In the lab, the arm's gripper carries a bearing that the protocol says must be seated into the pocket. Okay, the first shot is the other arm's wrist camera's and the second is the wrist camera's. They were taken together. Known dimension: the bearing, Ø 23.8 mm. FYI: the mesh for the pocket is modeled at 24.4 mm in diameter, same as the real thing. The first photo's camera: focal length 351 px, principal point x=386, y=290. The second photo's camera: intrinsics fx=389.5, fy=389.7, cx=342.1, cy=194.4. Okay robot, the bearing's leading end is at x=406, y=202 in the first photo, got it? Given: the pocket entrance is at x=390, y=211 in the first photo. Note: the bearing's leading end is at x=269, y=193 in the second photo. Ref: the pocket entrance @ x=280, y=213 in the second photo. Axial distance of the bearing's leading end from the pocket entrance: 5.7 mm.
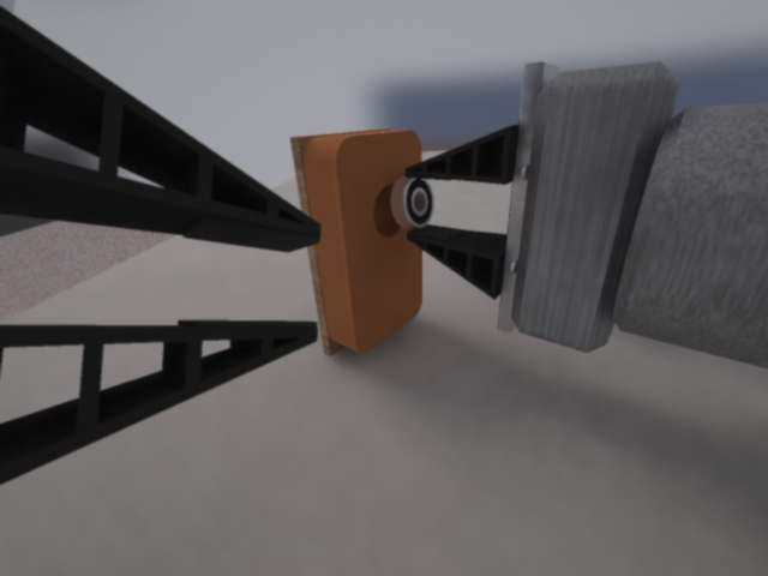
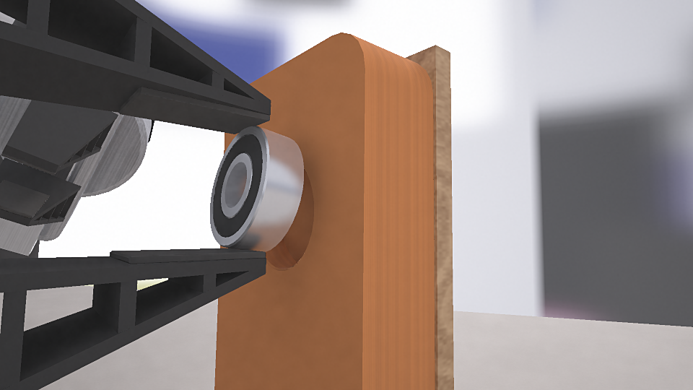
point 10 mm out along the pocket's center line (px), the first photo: x=408, y=214
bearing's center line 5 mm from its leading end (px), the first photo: x=415, y=202
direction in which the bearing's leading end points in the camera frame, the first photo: [-0.76, -0.09, 0.65]
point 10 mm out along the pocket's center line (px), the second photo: x=238, y=211
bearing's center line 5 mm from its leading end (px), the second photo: x=247, y=187
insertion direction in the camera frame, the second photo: [0.76, 0.06, 0.64]
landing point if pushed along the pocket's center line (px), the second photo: x=293, y=195
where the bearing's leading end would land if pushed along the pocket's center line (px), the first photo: x=397, y=201
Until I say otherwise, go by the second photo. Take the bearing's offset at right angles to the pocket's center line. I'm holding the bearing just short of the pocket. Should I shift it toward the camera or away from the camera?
I should shift it away from the camera.
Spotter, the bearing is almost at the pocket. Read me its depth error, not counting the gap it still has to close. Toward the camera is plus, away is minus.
+4.9 mm
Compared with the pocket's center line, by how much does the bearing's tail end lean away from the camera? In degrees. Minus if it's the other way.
1
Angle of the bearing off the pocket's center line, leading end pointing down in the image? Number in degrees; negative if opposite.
9
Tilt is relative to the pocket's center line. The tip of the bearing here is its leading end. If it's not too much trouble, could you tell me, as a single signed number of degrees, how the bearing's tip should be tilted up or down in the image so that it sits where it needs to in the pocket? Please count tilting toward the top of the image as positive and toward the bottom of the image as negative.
+9°
